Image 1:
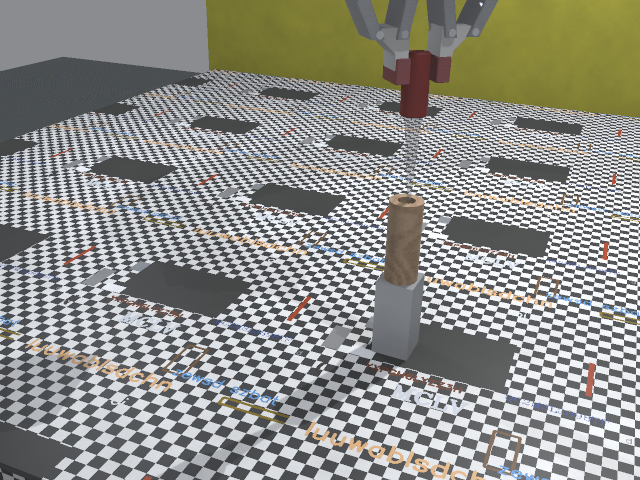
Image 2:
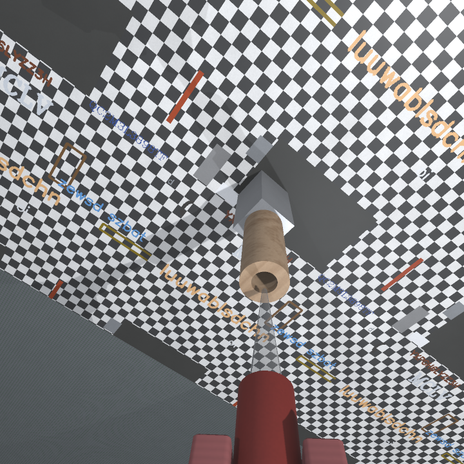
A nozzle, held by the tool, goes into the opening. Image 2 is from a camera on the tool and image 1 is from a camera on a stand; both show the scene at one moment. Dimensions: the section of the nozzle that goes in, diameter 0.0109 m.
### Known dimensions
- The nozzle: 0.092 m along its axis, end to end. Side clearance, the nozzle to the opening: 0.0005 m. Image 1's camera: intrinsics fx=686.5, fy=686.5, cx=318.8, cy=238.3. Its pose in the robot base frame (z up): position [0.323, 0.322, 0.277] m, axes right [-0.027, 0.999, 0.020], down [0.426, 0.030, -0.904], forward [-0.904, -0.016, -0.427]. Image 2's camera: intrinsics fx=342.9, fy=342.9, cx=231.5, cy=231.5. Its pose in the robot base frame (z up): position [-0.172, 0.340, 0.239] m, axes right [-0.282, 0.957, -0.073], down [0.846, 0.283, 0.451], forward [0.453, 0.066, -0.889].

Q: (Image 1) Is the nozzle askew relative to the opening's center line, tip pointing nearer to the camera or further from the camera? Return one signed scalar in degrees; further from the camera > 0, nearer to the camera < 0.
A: -3
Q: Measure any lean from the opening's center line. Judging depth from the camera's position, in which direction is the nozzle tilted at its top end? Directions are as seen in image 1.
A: Away from the camera's position
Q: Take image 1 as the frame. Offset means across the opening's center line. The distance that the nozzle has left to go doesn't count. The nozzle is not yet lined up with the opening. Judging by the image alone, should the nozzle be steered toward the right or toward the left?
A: Toward the left
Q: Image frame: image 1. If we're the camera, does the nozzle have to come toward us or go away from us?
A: away from us
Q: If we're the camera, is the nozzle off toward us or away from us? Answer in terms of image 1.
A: toward us
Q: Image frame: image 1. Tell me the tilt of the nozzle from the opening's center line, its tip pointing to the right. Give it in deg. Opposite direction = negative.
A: 1
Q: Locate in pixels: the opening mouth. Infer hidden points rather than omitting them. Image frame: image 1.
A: [406, 200]
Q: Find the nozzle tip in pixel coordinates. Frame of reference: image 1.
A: [408, 199]
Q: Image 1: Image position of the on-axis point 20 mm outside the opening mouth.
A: [409, 170]
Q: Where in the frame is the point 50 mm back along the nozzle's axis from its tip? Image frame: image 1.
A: [413, 121]
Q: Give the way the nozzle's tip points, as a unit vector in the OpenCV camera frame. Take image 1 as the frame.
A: [0.00, 0.92, 0.38]
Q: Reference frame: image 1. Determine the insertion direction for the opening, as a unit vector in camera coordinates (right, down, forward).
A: [-0.02, 0.90, 0.43]
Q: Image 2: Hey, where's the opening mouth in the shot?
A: [264, 282]
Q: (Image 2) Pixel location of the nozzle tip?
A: [264, 290]
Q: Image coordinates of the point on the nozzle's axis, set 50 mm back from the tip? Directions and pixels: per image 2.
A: [265, 379]
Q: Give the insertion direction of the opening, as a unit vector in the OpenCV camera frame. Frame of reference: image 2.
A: [0.07, -0.45, 0.89]
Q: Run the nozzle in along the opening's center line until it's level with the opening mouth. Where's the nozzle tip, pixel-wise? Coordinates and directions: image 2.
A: [264, 287]
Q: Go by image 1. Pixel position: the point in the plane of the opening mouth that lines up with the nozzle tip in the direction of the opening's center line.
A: [408, 201]
